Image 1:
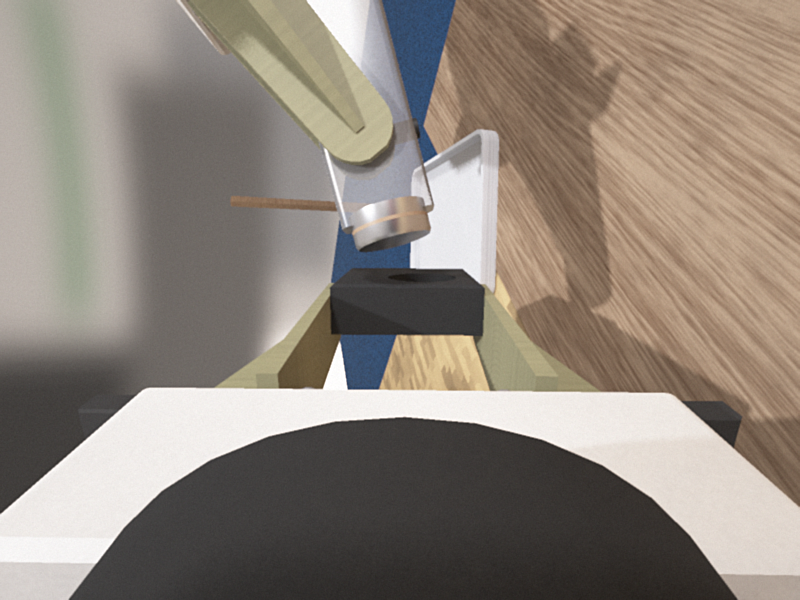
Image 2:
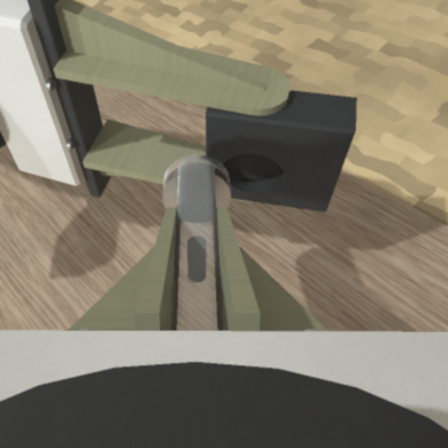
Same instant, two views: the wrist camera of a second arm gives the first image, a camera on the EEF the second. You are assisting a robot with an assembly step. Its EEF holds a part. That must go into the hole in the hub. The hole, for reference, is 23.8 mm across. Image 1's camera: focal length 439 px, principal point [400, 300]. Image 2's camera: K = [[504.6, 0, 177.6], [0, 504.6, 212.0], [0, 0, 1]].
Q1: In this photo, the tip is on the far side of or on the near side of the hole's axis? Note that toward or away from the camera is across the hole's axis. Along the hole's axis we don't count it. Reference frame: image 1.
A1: near side
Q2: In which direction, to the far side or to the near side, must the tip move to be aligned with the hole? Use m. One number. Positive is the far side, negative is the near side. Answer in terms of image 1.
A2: 0.0189
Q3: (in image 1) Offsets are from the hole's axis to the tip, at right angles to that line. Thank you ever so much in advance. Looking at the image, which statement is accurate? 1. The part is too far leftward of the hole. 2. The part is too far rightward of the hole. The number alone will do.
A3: 1
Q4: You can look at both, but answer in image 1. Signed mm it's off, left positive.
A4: 8.9 mm
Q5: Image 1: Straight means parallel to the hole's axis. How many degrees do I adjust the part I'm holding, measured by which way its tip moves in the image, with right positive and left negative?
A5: -15°
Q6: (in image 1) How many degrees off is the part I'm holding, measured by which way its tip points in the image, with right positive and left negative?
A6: 15°
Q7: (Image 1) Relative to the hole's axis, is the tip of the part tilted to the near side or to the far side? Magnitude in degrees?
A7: near side, 11°
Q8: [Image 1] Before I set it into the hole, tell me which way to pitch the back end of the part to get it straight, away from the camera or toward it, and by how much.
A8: Toward the camera by 11°
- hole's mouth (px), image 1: [422, 277]
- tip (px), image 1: [394, 241]
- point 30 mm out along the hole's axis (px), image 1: [423, 188]
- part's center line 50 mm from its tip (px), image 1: [352, 82]
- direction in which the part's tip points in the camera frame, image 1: [0.26, 0.97, -0.02]
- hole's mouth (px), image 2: [252, 174]
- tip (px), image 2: [196, 180]
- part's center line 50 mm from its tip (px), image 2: [196, 289]
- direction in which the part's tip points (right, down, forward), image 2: [0.02, -0.66, 0.75]
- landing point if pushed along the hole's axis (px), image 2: [203, 152]
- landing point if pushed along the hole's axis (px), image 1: [394, 284]
